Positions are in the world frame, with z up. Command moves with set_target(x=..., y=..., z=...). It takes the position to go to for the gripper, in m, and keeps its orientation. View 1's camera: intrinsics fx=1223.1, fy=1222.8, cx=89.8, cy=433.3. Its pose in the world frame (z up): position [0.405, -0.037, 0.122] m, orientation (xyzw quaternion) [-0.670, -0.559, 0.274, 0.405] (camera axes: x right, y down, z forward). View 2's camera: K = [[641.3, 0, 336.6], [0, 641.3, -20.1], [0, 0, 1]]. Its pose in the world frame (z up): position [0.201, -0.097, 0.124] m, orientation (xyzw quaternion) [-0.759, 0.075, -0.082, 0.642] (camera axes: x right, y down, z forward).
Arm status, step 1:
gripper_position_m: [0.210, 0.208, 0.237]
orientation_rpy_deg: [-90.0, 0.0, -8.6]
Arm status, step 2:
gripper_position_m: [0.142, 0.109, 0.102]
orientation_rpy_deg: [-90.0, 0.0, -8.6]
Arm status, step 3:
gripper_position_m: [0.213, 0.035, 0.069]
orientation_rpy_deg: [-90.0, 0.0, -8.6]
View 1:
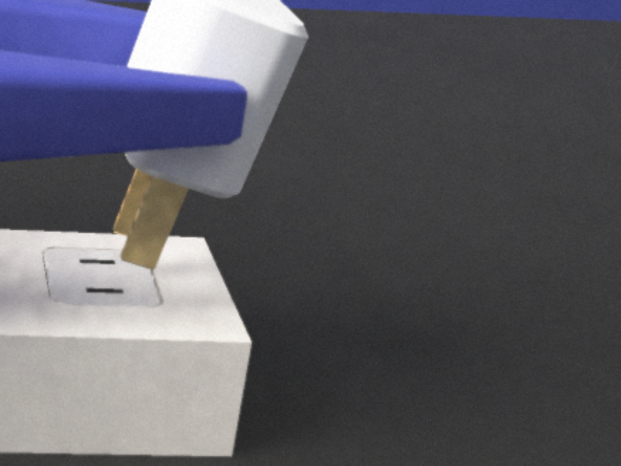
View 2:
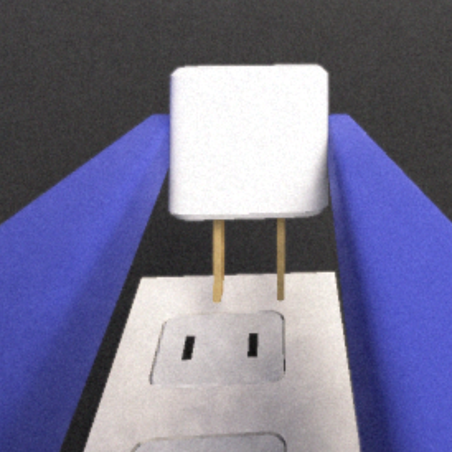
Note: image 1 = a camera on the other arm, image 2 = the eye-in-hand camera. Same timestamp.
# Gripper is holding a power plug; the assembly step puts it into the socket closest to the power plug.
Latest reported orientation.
[-90.0, 0.0, -8.6]
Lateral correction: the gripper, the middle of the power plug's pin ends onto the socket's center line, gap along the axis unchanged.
set_target(x=0.207, y=0.031, z=0.069)
